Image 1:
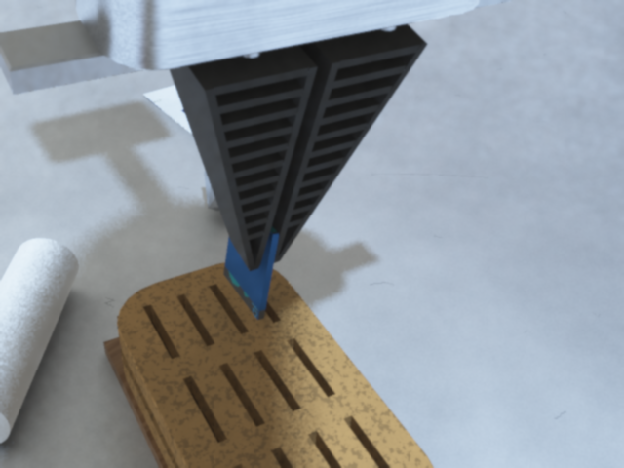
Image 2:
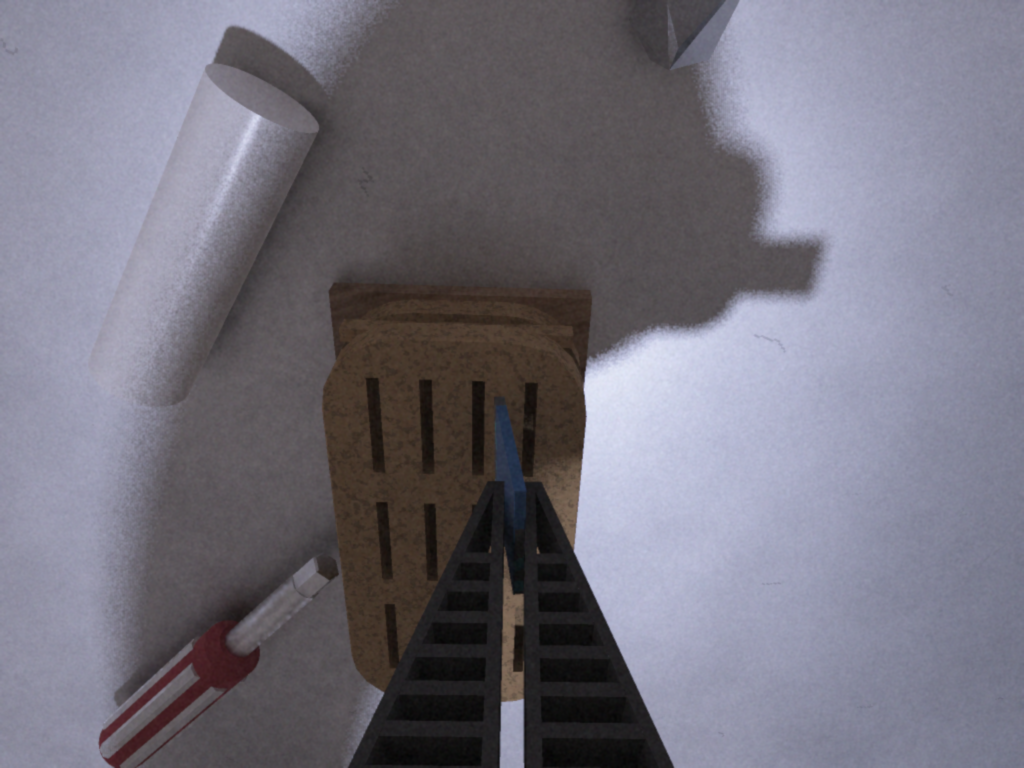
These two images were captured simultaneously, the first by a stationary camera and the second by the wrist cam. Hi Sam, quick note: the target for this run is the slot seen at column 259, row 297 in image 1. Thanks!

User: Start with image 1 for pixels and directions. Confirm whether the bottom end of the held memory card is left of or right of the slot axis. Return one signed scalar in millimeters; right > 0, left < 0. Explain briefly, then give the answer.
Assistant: Leading end at (242,296), slot at (259,297)
Gap along the axis ≈ 3.9 mm
Pushed straight in, it lands at (242,305)
Its miss has a component of 16.8 px left
Scale that way ≈ 3.12 px/mm
Offset = 16.8 / 3.12 = 5.4 mm
Final answer: -5.4

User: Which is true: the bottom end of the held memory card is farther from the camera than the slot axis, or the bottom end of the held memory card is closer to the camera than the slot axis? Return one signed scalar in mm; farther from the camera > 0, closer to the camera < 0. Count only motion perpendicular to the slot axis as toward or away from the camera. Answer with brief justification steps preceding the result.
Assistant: Image 1: leading end at (242,296), slot at (259,297)
Image 2: leading end at (499,444), slot at (529,431)
Let g be the gap along the axis, d the offset away from image 1's camera, and s the offset to the right in image 1
s ≈ -5.4 mm
In image 1 it looks 0.4 mm out along the axis: 0.73 g + 0.68 d + 0.01 s = 0.4
In image 2 it looks 2.6 mm out along the axis: 0.55 g - 0.72 d + 0.42 s = 2.6
Solving: g = 4.0 mm, d = -3.7 mm
Final answer: -3.7

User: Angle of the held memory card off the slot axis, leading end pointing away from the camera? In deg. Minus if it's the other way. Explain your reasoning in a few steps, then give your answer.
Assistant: If it were straight, the held memory card would be seen about 47° from end-on
It's seen about 51° from end-on
Its back end leans 51 - 47 = 4° farther from the camera, so its leading end points closer to the camera
Final answer: -4

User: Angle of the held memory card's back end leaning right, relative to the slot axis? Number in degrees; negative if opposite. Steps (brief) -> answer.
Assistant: Leading end at (242,296)
10 mm back along its center line: (246,271)
If it were straight, that would be at (242,272)
The difference has a component of 3.9 px right
At about 3.25 px/mm, that's 3.9 / 3.25 = 1.2 mm
Its back end leans asin(1.2 / 10) = 7° that way, so its leading end points left
Final answer: 7

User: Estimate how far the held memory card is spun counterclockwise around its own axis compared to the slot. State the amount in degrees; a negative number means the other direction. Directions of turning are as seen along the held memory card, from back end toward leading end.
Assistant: 1

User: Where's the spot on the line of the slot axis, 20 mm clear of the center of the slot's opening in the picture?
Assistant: (260,249)

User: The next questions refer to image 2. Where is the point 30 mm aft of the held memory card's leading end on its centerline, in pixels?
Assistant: (517,538)

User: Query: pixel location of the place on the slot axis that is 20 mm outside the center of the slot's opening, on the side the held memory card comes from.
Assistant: (530,487)

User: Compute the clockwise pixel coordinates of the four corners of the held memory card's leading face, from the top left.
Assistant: (494,396), (504,395), (504,488), (494,489)

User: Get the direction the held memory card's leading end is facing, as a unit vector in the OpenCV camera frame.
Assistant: [-0.13, -0.49, 0.86]

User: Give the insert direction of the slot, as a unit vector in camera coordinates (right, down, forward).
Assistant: [0.01, -0.49, 0.87]

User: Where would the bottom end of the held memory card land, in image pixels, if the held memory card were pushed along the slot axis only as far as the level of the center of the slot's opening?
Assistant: (499,434)

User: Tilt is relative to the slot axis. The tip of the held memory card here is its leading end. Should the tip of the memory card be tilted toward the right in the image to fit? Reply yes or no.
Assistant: yes

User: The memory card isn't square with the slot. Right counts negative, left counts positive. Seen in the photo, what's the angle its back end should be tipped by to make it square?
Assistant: 8°
